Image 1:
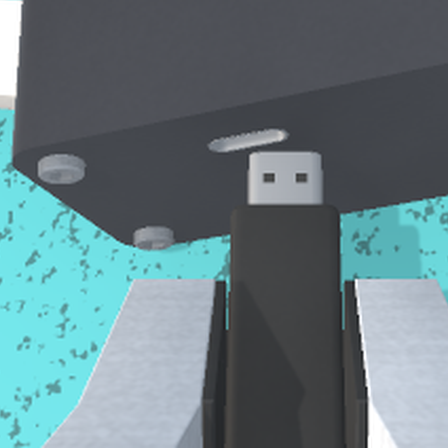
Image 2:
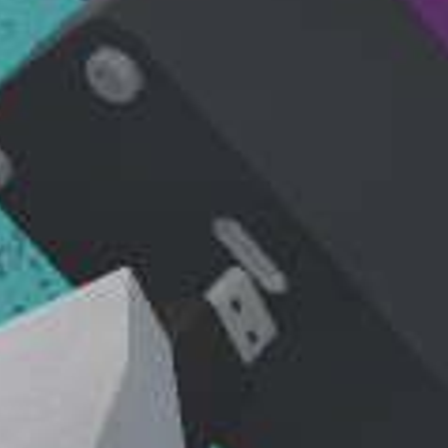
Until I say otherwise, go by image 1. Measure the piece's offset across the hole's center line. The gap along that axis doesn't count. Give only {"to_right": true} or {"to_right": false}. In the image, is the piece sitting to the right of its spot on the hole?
{"to_right": true}
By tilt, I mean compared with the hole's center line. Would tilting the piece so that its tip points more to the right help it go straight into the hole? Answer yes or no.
no
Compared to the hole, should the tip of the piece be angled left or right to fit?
Left.
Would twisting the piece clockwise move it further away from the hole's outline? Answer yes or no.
Yes
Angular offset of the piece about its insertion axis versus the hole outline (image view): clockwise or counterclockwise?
clockwise
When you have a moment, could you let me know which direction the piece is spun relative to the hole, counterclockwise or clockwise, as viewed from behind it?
Clockwise
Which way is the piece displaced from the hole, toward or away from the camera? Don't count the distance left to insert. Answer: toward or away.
away
